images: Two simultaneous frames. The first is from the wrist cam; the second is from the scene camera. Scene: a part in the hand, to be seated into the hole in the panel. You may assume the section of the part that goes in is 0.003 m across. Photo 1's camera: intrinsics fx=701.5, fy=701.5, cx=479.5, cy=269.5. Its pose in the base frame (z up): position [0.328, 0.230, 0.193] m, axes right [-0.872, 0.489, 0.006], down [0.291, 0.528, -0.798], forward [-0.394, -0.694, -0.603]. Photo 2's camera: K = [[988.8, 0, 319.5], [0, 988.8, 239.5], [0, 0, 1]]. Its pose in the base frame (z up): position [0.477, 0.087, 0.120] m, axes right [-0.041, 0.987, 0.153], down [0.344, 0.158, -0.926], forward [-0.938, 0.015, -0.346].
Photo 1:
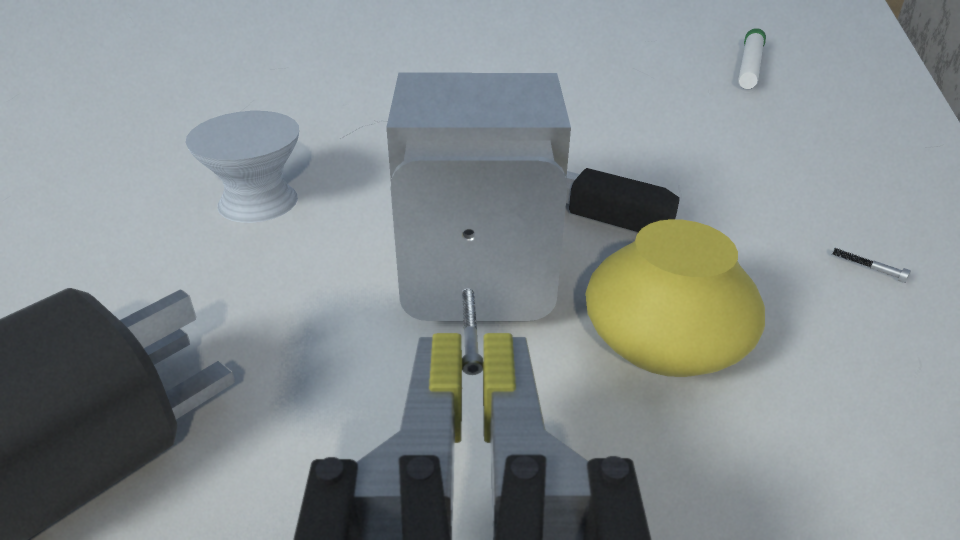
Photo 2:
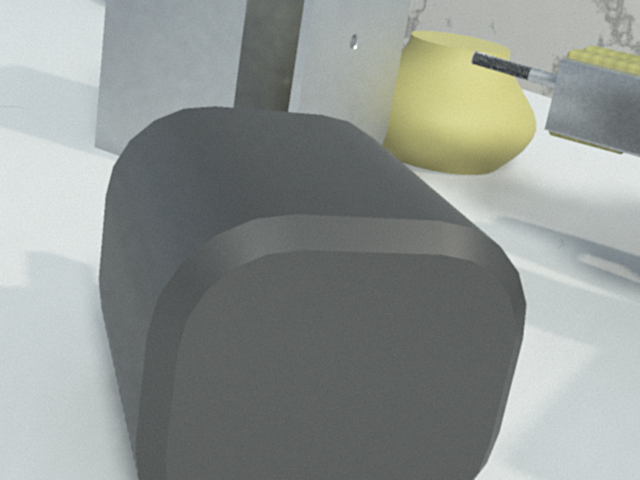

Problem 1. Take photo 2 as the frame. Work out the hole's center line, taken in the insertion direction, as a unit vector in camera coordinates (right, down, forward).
[-0.85, -0.30, 0.44]
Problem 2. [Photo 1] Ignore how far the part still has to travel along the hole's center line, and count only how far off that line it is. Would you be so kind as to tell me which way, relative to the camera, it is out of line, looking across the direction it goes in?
Toward the camera
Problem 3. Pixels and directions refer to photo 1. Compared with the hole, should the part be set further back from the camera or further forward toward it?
Further back
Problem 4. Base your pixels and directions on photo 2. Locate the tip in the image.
[473, 57]
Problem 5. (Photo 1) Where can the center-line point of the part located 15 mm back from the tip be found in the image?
[470, 337]
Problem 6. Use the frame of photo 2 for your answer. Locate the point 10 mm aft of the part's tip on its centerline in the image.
[518, 70]
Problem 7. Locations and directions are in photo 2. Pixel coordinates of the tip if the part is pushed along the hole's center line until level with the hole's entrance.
[356, 28]
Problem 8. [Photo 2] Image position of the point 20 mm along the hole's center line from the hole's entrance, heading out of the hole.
[433, 62]
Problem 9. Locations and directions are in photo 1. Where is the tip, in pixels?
[468, 292]
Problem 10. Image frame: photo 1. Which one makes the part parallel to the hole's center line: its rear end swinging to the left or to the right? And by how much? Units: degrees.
left, 2.7°
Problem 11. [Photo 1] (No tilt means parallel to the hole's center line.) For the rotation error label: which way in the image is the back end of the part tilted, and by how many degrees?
Right, 2.7°
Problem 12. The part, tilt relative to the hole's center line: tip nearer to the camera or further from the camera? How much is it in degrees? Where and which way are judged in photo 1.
nearer, 3.0°
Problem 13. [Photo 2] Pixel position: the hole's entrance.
[354, 42]
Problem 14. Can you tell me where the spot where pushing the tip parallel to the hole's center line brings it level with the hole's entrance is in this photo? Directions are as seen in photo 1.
[468, 225]
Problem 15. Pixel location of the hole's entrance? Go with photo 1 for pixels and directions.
[468, 234]
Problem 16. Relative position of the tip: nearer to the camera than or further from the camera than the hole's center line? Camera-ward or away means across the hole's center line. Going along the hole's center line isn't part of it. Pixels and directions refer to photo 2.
nearer
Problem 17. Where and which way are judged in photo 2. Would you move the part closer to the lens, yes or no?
No
